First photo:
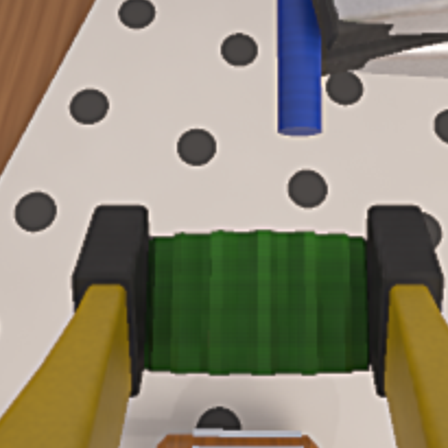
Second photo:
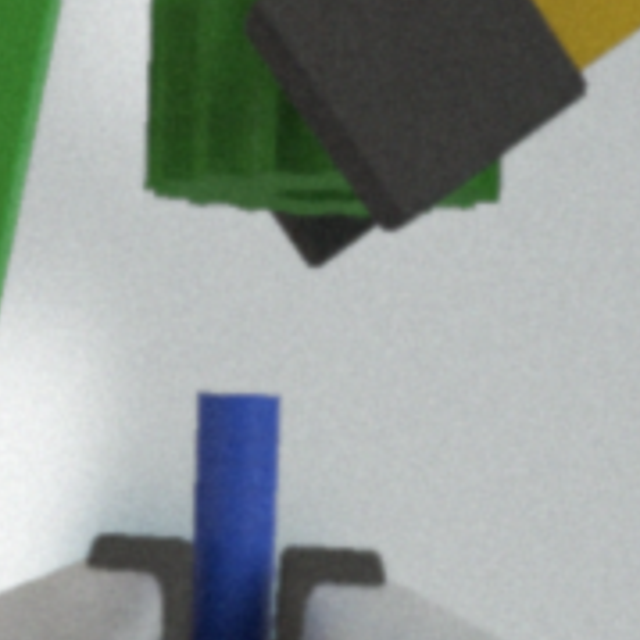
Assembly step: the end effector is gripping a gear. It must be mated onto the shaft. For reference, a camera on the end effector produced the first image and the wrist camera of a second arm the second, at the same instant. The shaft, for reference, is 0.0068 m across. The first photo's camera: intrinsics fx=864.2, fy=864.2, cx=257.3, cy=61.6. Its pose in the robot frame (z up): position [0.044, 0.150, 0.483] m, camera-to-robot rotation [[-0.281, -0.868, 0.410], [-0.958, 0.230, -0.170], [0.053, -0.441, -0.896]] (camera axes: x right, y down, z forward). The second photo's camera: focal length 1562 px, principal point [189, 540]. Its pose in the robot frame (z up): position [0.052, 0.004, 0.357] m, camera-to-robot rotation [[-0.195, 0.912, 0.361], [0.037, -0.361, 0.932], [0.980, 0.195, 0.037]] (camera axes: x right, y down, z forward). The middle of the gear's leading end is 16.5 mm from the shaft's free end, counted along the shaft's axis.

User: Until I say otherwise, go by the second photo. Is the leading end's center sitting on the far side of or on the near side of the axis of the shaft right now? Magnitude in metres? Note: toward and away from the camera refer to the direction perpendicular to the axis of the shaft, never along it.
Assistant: 0.0071 m to the far side
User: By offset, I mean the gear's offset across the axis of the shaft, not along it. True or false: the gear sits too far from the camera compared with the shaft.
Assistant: True
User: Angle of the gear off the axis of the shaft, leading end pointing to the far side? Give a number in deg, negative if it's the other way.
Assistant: 0.0
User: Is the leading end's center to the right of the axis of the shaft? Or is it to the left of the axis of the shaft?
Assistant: right
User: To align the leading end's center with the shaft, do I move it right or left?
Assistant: left
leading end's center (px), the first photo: [257, 240]
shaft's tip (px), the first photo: [300, 131]
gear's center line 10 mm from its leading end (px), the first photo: [257, 316]
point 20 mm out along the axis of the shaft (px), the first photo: [302, 269]
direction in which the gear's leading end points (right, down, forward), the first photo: [0.00, -0.96, 0.29]
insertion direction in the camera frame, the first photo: [0.00, -0.96, 0.29]
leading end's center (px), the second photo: [321, 195]
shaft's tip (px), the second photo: [239, 393]
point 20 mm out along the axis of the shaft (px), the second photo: [248, 137]
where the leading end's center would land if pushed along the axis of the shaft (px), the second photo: [313, 395]
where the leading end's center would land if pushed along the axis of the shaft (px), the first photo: [257, 121]
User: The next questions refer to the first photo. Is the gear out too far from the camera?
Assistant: No
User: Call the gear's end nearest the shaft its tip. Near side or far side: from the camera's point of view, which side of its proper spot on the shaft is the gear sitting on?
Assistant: Near side
